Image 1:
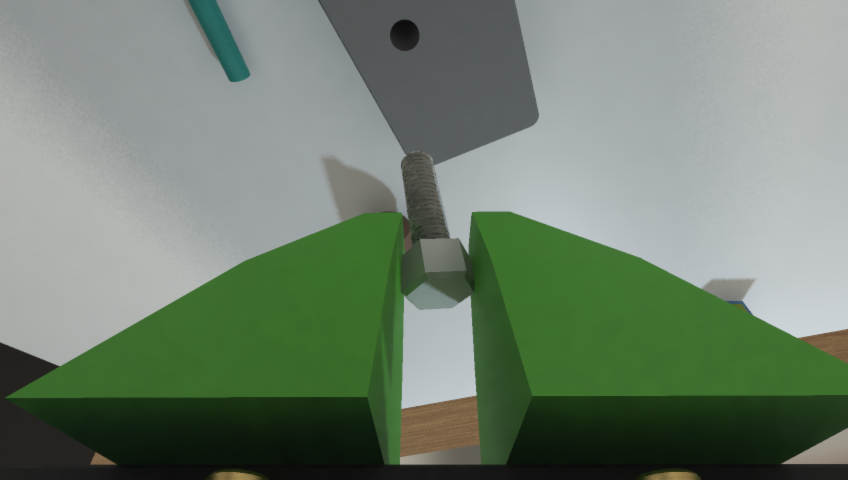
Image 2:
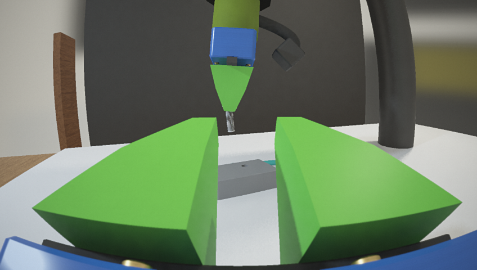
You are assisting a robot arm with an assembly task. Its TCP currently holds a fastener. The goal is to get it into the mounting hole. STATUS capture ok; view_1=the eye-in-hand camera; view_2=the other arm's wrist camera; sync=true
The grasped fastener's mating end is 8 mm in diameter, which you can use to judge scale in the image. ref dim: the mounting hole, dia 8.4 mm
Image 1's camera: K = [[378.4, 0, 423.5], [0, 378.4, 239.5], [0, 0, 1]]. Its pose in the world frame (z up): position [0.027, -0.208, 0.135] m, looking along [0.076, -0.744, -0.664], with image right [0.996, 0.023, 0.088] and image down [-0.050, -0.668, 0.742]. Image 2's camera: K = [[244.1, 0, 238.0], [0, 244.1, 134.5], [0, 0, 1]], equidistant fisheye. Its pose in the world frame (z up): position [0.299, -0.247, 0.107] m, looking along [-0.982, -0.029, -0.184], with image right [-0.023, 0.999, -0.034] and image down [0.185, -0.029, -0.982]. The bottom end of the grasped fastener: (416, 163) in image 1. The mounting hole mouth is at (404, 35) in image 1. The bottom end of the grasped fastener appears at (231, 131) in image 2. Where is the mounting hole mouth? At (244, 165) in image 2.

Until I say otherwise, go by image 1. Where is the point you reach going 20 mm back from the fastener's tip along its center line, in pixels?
(428, 226)

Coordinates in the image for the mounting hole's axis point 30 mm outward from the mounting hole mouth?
(411, 85)

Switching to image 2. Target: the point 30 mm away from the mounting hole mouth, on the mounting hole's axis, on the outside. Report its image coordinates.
(244, 140)

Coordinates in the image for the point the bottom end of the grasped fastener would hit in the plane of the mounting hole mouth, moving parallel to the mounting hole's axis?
(232, 166)

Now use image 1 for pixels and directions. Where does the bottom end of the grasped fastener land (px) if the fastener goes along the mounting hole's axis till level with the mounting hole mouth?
(406, 83)

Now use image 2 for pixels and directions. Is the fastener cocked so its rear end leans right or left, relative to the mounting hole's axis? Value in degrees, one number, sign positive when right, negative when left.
-4

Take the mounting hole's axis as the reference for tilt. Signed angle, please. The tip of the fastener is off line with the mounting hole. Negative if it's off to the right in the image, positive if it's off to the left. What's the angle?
-4°

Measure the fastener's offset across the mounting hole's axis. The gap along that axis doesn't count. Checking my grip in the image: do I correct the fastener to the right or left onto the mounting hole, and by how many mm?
Right, 14.0 mm

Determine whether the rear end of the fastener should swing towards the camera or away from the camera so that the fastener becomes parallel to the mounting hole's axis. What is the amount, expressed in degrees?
3° away

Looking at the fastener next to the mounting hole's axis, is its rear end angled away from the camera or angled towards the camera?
Towards

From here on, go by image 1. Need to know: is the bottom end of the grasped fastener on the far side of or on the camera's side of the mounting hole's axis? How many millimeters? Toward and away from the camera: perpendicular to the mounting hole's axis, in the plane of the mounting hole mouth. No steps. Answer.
13.9 mm to the far side

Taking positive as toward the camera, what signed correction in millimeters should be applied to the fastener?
+13.9 mm
